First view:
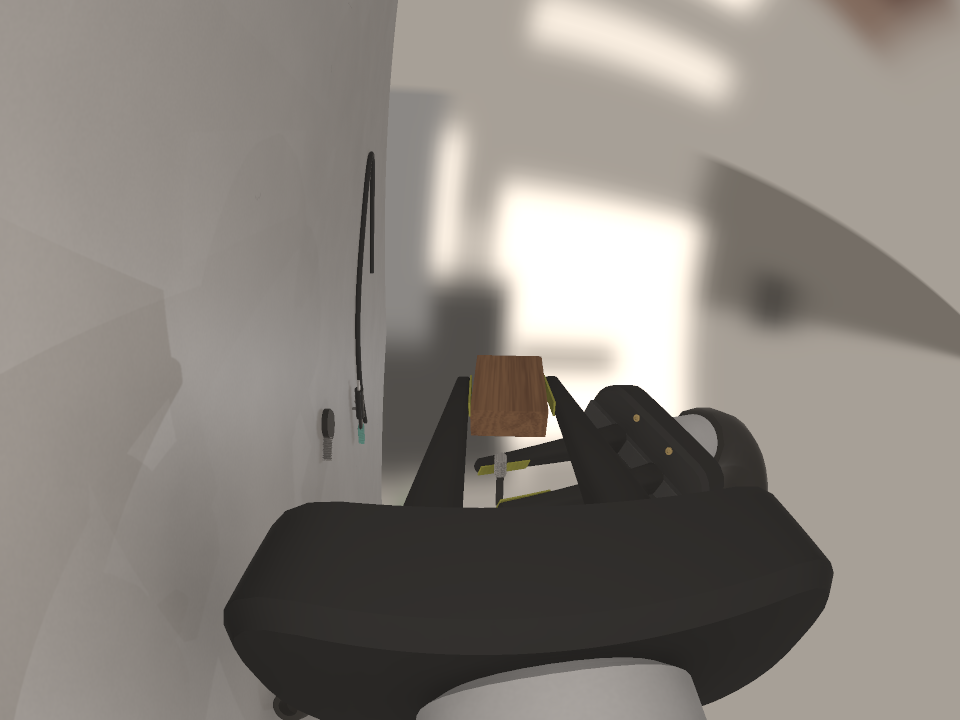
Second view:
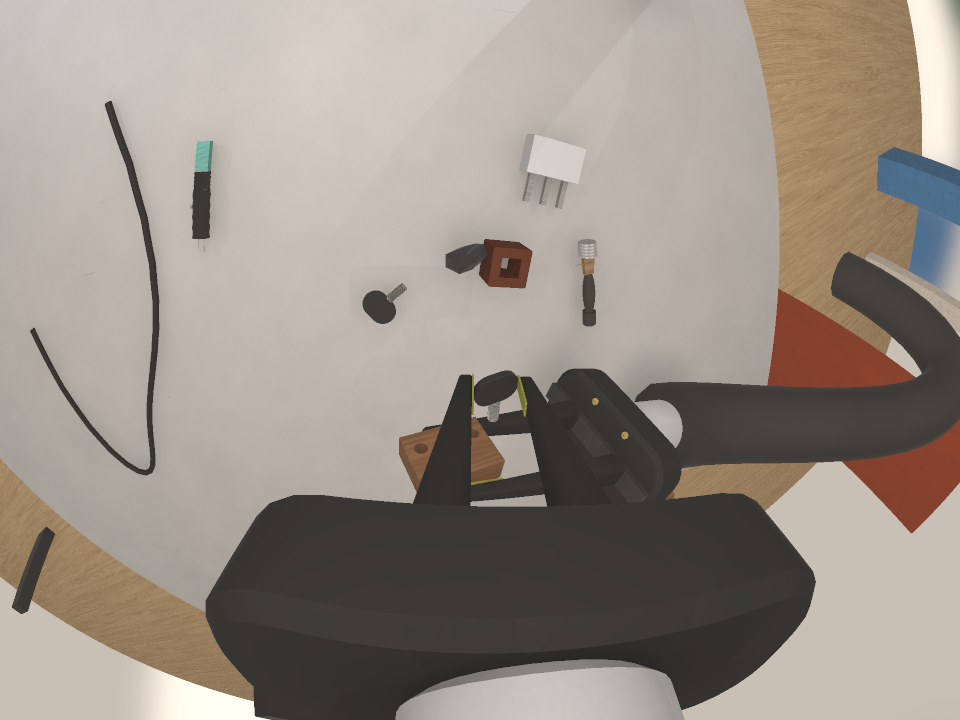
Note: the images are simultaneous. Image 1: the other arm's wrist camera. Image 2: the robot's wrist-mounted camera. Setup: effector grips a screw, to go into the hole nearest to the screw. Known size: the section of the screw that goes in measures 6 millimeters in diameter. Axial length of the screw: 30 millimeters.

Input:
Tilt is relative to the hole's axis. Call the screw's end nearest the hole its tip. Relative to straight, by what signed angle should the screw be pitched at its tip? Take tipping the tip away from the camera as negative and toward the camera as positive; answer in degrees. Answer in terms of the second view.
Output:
+4°
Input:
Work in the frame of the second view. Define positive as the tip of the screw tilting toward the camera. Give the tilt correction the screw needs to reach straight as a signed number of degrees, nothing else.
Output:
4
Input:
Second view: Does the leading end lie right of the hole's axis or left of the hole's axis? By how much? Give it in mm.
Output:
right, 8.8 mm
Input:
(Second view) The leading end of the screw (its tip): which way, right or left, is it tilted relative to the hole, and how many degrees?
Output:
Right, 5°
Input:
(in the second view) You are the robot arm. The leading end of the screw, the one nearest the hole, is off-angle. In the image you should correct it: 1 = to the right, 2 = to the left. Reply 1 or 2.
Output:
2
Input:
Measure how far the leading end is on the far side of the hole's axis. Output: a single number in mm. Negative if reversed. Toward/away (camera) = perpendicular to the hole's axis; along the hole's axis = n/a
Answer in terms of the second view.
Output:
3.4
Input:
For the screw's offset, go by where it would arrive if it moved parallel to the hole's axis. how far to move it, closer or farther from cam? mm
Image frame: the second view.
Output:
closer, 3.4 mm
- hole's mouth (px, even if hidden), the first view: (496, 427)
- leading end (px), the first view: (500, 457)
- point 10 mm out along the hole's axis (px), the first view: (495, 442)
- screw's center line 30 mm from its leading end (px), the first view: (499, 491)
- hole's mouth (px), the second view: (472, 432)
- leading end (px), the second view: (492, 418)
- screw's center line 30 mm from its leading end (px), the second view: (497, 375)
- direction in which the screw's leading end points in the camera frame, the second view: [-0.05, 0.76, 0.65]
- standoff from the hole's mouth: 10.5 mm
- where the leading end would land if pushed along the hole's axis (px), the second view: (489, 431)
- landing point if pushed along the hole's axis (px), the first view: (501, 440)
